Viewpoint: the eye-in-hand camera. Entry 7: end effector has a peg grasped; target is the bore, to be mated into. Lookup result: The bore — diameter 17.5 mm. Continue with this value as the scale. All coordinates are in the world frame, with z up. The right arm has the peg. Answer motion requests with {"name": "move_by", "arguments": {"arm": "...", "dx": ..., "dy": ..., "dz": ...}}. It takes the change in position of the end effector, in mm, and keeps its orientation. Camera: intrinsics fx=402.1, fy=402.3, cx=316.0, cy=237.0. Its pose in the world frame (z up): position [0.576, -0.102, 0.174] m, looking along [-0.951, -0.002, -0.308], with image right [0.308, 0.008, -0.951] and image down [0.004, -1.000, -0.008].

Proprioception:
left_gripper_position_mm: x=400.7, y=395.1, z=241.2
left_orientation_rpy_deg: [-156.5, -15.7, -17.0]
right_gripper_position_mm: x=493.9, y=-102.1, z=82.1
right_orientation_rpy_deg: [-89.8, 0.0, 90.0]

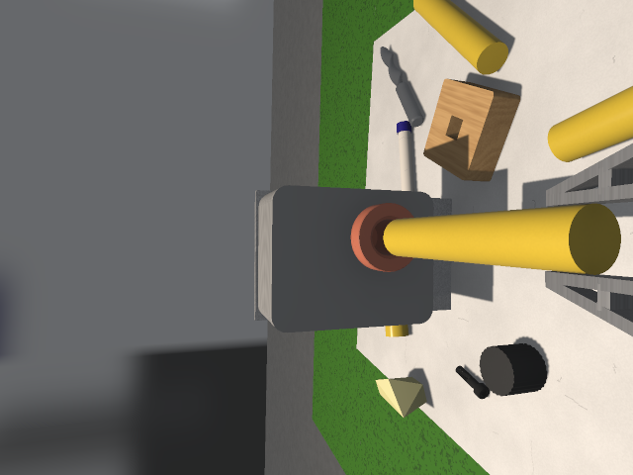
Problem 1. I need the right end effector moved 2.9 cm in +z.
{"name": "move_by", "arguments": {"arm": "right", "dx": 0.0, "dy": 0.0, "dz": 29.0}}
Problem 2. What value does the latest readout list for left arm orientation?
[-156.5, -15.7, -17.0]
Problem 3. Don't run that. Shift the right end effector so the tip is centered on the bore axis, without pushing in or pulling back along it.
{"name": "move_by", "arguments": {"arm": "right", "dx": 0.0, "dy": 0.0, "dz": 0.2}}
